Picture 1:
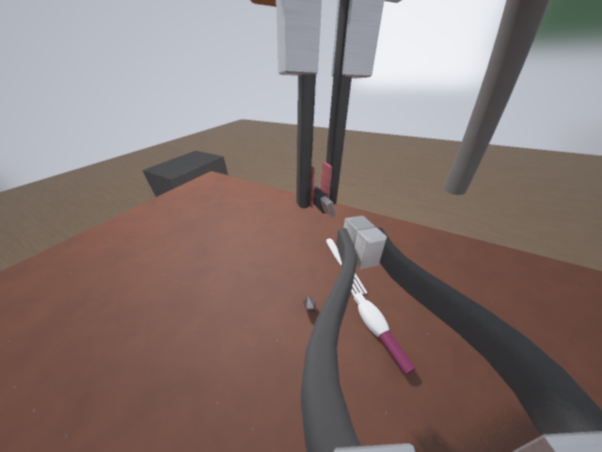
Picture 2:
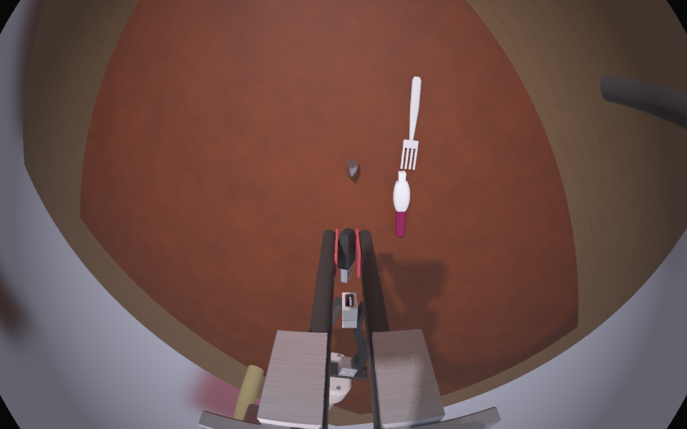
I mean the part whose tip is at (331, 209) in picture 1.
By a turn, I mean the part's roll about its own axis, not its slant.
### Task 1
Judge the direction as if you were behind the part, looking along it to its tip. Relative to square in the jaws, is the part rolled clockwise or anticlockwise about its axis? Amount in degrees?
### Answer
Clockwise, 22°
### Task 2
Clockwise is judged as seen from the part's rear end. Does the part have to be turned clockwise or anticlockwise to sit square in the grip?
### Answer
Anticlockwise
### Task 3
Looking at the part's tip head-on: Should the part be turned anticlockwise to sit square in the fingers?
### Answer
No
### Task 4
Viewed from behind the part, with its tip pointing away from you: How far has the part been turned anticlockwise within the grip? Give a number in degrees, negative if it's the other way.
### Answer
-22
